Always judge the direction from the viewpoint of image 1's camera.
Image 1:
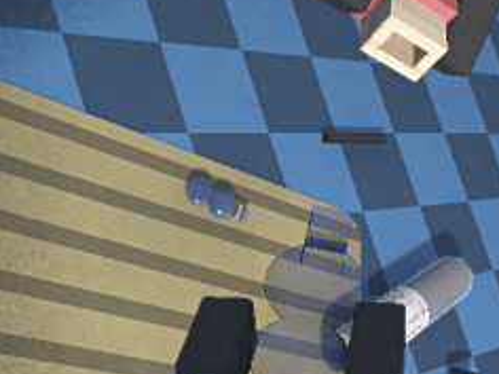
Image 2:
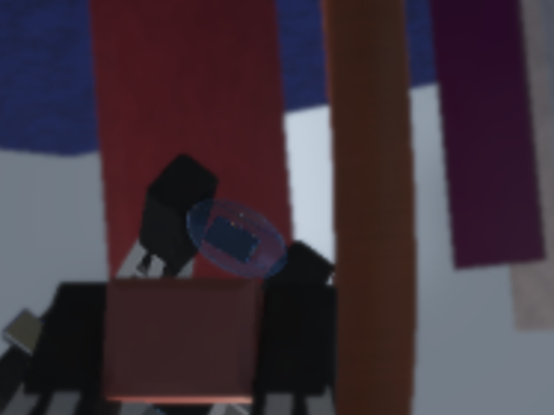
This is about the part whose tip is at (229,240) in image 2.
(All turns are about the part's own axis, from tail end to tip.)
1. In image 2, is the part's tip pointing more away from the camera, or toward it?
Toward

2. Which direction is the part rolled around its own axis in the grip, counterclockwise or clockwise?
Clockwise
